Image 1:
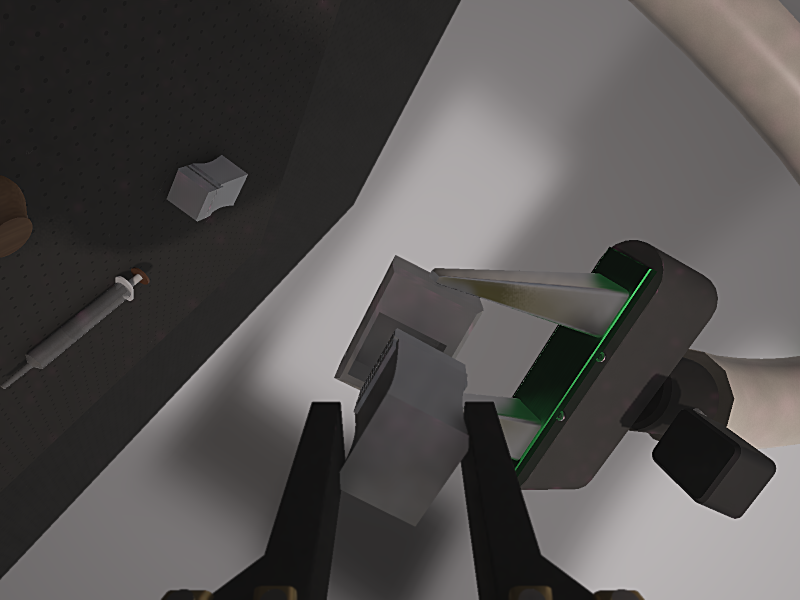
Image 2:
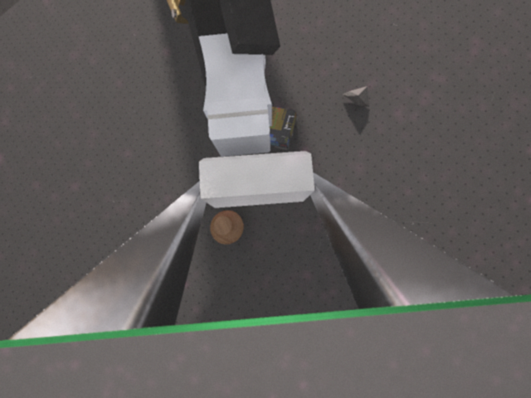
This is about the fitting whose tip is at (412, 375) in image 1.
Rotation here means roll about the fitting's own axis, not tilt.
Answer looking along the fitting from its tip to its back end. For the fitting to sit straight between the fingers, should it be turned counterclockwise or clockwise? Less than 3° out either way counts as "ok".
clockwise
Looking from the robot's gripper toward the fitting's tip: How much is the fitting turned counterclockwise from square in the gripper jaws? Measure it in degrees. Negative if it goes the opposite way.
-29
